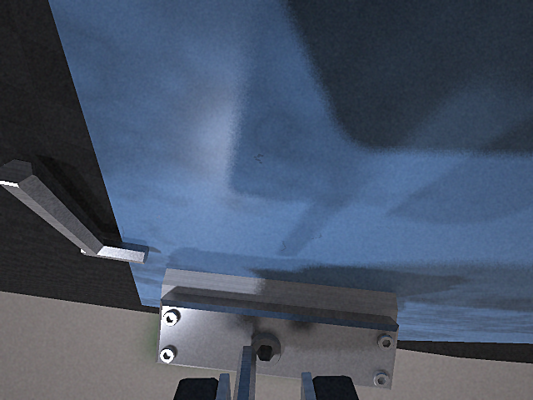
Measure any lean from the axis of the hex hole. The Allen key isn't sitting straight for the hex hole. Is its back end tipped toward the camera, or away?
Away

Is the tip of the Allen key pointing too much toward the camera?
Yes

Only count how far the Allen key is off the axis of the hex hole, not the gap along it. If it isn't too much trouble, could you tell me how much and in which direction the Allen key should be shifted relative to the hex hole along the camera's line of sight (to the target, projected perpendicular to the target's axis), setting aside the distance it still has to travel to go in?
1.3 mm away from the camera

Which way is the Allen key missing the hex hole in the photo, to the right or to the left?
It's missing it to the left.

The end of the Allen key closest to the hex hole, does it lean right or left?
It leans left.

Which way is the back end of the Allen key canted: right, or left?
It's canted right.

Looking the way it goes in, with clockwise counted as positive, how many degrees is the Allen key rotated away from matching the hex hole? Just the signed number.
-6

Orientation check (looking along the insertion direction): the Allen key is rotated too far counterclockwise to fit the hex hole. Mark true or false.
True
